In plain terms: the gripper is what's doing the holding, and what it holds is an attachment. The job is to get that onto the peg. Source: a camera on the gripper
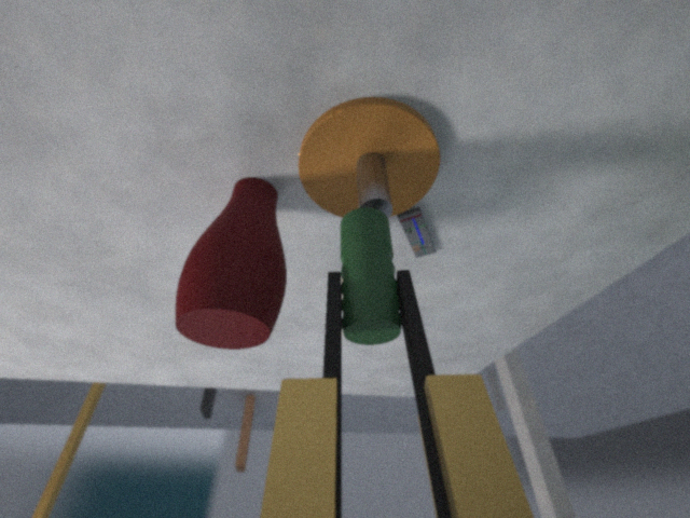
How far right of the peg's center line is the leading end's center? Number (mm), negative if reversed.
-6.2
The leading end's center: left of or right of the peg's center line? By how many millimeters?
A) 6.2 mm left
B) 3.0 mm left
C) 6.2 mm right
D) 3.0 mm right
A
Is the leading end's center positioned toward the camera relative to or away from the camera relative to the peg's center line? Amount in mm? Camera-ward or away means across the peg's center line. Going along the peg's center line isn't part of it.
away, 0.5 mm
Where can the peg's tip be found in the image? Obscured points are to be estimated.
(375, 211)
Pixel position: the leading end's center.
(364, 225)
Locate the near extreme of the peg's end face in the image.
(374, 198)
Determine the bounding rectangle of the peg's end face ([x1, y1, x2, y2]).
[359, 198, 392, 223]
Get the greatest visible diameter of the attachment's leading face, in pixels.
49 px
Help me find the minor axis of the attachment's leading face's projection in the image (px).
34 px
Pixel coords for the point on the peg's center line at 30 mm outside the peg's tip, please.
(380, 257)
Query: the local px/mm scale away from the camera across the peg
1.4
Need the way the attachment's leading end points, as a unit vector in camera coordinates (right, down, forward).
[-0.02, -0.78, 0.63]
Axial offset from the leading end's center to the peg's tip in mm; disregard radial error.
8.6 mm
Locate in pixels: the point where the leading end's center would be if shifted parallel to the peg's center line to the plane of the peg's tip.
(363, 213)
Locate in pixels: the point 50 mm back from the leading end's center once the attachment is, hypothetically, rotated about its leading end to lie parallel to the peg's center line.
(370, 314)
